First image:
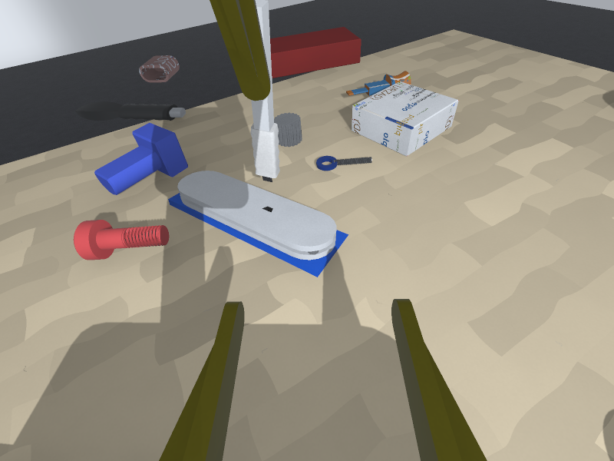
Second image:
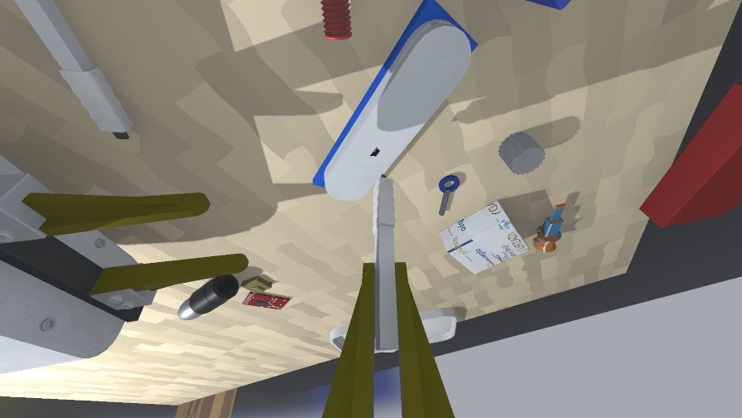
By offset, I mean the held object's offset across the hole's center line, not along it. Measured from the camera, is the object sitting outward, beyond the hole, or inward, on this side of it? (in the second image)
Outward
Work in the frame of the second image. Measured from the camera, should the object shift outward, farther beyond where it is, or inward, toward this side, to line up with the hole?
Inward
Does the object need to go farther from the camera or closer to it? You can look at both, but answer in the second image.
Closer to the camera, by 1.1 mm.
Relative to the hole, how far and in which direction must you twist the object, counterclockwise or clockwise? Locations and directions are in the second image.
Twist it 19° clockwise.
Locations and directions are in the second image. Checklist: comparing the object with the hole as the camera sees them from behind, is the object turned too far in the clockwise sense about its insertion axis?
No
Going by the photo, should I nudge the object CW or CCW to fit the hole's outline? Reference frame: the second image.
Nudge it 19° CW.
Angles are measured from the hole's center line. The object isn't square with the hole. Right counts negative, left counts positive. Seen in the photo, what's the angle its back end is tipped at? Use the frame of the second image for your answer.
13°
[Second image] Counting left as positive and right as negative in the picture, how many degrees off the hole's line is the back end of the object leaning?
13°
